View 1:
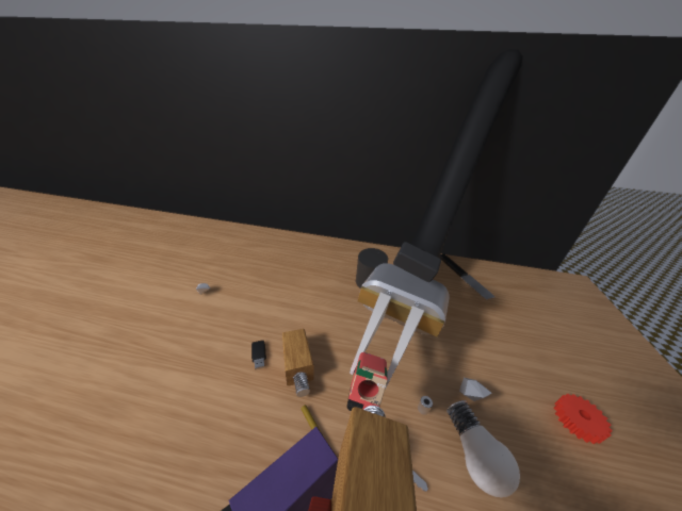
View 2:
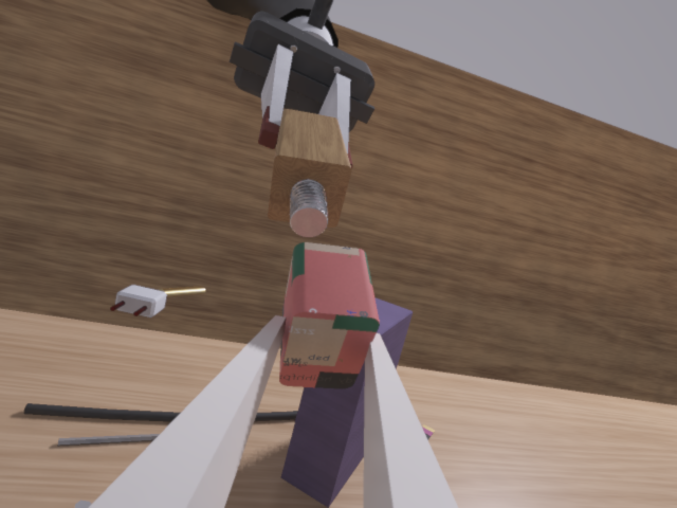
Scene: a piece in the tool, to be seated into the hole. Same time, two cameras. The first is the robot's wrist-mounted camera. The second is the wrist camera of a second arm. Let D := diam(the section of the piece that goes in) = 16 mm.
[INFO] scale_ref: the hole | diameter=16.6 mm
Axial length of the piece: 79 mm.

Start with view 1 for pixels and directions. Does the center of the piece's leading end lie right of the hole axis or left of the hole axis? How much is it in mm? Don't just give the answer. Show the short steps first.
Leading end at (373, 416), hole at (368, 390)
Gap along the axis ≈ 29.3 mm
Pushed straight in, it lands at (374, 390)
Its miss has a component of 6.4 px right
Scale that way ≈ 1.31 px/mm
Offset = 6.4 / 1.31 = 4.9 mm
Final answer: 4.9 mm right

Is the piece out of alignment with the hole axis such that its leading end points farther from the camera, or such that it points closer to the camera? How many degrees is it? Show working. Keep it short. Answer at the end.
If it were straight, the piece would be seen about 35° from end-on
It's seen about 35° from end-on
Its rear end leans 35 - 35 = 0°
Final answer: 0 degrees

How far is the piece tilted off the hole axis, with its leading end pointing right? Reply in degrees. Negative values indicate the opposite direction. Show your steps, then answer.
Leading end at (373, 416)
50 mm back along its center line: (371, 488)
If it were straight, that would be at (371, 488)
The difference has a component of 0.0 px left
At about 2.17 px/mm, that's 0.0 / 2.17 = 0.0 mm
Its rear end leans asin(0.0 / 50) = 0° that way
Final answer: 0
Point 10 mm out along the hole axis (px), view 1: (367, 397)
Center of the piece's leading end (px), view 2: (308, 222)
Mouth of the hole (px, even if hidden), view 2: (323, 277)
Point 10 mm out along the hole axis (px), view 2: (321, 258)
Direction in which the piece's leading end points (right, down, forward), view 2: [0.06, 0.65, -0.76]
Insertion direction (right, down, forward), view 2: [0.06, 0.65, -0.76]
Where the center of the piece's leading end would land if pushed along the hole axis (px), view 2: (310, 273)
